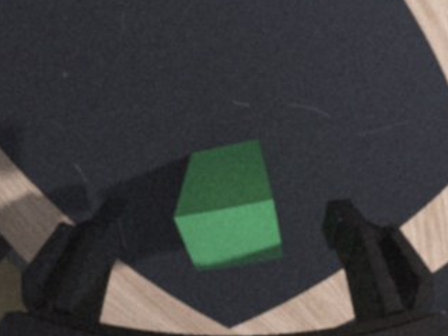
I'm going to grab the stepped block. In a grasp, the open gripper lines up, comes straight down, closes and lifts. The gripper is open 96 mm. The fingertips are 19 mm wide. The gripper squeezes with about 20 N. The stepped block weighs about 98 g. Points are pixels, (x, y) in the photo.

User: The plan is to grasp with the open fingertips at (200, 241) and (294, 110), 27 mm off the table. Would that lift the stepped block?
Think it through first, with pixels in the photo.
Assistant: Way in: clear.
The fingers overlap it by 38 mm from their tips.
Width at the pads: 52 mm
Once gripped, the pads press on it head-on.
Weight: about 98 g
Center of mass: (234, 204), 8 mm horizontally from the middle of where it's gripped
The pads can hold that.
Answer: Yes.
